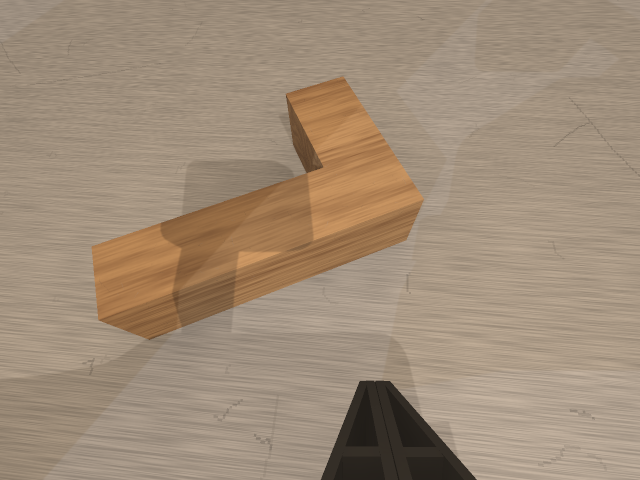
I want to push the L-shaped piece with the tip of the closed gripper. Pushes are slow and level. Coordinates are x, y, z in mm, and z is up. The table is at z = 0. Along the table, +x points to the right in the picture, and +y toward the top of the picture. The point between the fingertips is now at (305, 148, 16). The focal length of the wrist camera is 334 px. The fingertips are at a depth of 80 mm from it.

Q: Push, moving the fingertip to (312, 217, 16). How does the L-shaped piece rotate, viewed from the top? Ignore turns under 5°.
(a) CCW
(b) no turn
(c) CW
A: a
